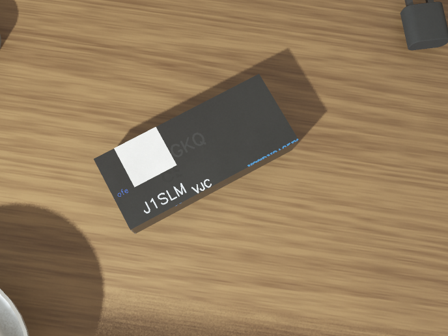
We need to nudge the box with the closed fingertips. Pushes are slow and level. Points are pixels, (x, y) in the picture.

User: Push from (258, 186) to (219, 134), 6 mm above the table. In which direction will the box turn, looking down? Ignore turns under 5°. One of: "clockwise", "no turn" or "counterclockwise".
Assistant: counterclockwise
